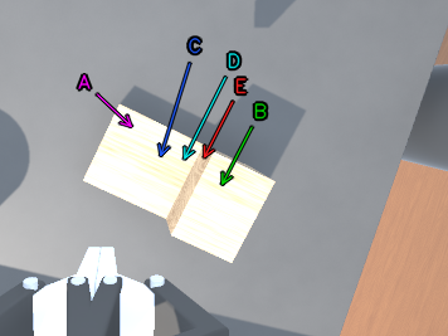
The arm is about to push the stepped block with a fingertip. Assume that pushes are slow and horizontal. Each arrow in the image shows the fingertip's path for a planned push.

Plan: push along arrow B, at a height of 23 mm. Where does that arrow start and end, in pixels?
From (251, 127) to (222, 183)

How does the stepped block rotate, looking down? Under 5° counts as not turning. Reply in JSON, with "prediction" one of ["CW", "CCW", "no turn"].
{"prediction": "CW"}
